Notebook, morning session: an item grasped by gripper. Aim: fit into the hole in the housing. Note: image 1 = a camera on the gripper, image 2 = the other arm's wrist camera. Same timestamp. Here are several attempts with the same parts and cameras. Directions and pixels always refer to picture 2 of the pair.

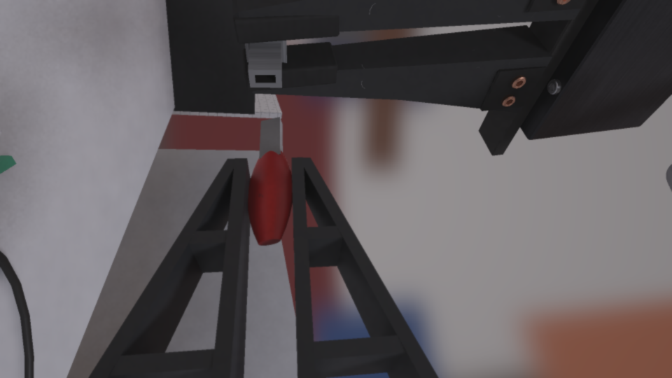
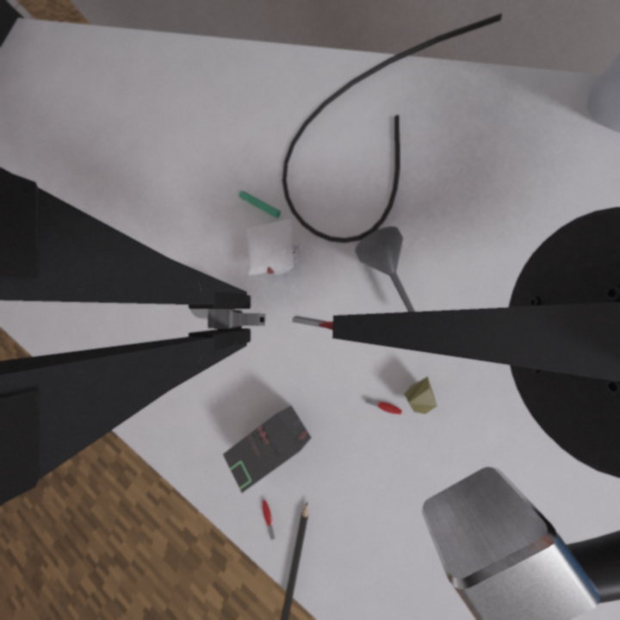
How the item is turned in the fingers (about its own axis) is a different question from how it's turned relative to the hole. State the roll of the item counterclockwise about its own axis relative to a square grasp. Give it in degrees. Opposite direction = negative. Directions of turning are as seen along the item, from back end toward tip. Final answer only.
15
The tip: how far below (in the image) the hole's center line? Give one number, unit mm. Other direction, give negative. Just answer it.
-0.6
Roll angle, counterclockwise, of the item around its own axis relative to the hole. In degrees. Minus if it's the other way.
14
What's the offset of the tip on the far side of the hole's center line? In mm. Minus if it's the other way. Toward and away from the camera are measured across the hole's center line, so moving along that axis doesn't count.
-1.7
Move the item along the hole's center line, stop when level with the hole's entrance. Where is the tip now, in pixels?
[260, 318]
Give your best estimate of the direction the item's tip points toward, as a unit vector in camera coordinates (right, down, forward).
[-0.96, -0.16, 0.21]

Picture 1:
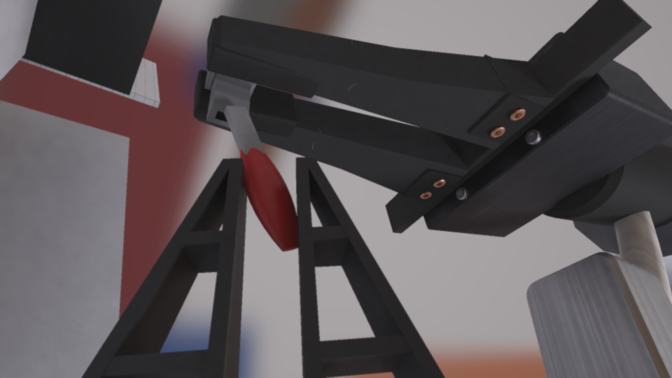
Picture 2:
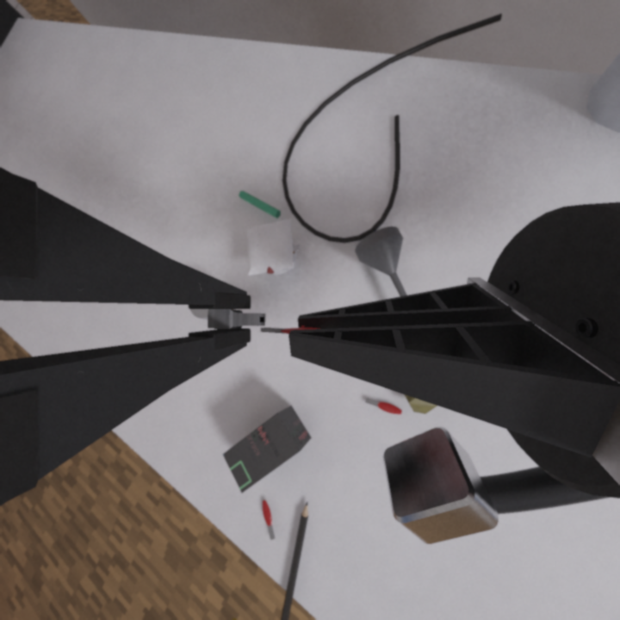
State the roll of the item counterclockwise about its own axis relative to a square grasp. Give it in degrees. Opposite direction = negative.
-26
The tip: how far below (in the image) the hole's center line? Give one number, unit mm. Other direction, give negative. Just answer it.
4.4
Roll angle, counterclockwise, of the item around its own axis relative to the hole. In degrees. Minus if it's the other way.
1
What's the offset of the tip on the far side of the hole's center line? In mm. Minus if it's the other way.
-0.3
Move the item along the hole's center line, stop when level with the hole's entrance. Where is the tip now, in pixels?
[261, 329]
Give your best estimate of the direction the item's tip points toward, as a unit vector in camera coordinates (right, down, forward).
[-0.84, 0.00, 0.54]

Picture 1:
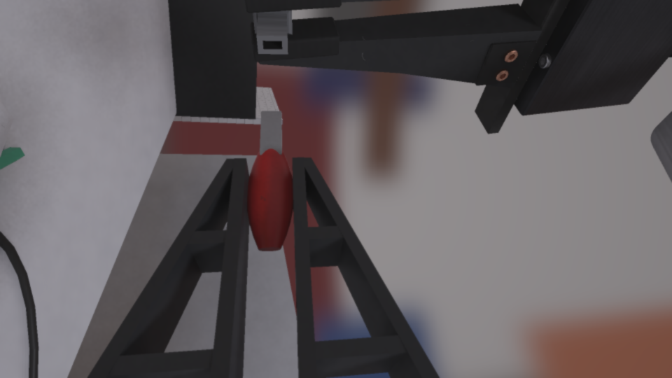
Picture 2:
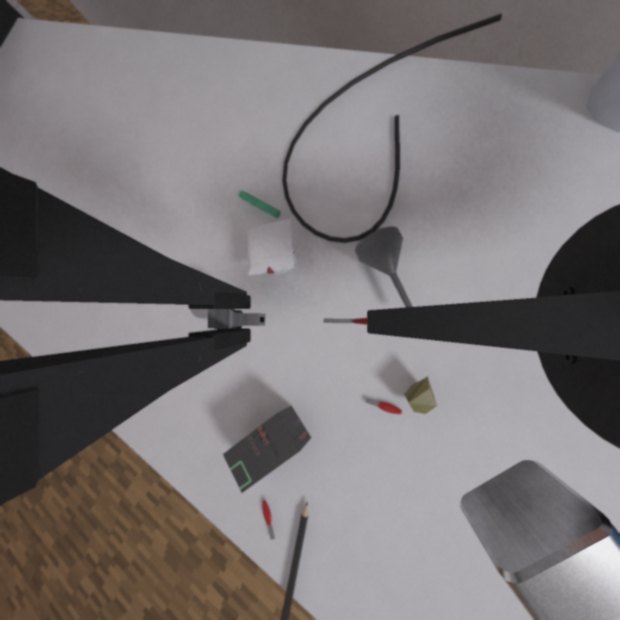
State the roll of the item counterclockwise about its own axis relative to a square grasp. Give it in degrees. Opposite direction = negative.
0
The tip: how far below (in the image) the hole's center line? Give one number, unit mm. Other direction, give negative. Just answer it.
0.0
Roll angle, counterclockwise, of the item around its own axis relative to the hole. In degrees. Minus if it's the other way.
0
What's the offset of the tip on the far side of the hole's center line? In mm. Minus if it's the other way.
0.0
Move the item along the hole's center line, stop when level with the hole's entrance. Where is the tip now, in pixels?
[262, 319]
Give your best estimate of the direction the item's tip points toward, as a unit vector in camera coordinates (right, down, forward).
[-0.98, -0.01, 0.20]
